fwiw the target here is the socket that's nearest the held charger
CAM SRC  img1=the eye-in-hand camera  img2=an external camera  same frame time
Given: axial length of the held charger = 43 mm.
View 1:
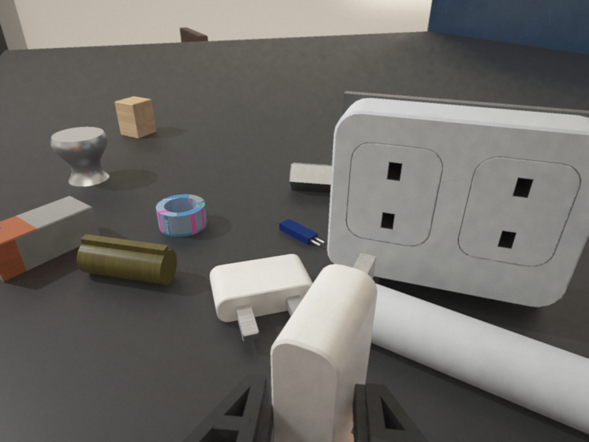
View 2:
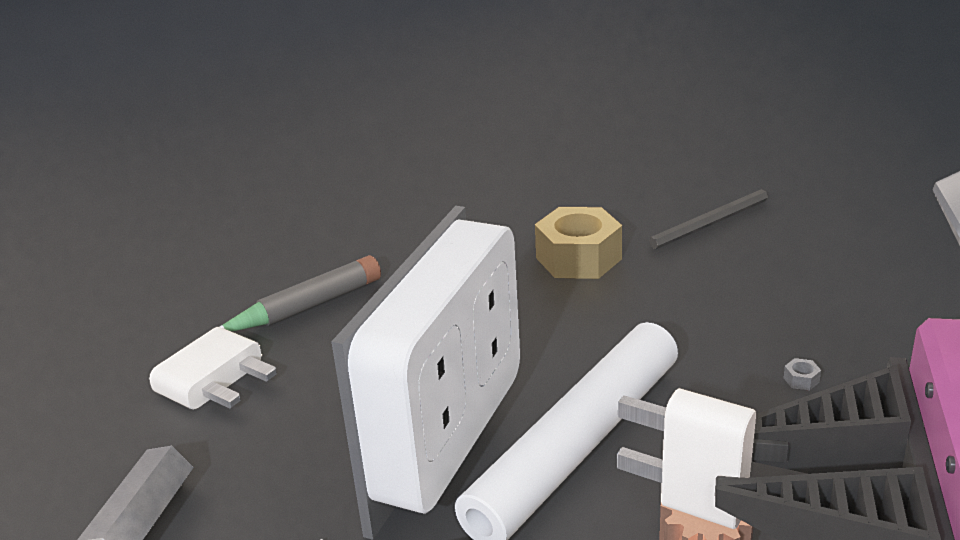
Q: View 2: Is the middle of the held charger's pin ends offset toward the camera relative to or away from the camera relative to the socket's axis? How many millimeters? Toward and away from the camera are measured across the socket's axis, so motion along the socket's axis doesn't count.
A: 0.0 mm
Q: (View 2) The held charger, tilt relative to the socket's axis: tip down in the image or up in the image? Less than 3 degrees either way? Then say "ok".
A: Up
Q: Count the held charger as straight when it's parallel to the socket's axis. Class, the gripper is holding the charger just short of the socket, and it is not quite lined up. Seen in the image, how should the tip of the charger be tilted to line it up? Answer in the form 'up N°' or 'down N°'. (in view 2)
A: down 5°
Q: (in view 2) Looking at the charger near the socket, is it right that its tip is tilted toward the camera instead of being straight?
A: No
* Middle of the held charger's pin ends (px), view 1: (364, 296)
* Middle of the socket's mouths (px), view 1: (390, 197)
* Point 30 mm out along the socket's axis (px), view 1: (380, 234)
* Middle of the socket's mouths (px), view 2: (443, 393)
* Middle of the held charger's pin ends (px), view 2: (619, 432)
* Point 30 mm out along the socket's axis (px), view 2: (522, 410)
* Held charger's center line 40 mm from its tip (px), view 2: (737, 468)
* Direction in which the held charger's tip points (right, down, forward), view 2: [-0.87, -0.22, 0.45]
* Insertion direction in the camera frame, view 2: [-0.92, -0.16, 0.37]
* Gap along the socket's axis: 64.1 mm
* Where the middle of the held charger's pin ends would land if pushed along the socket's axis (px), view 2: (443, 393)
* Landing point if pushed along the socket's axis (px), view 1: (390, 197)
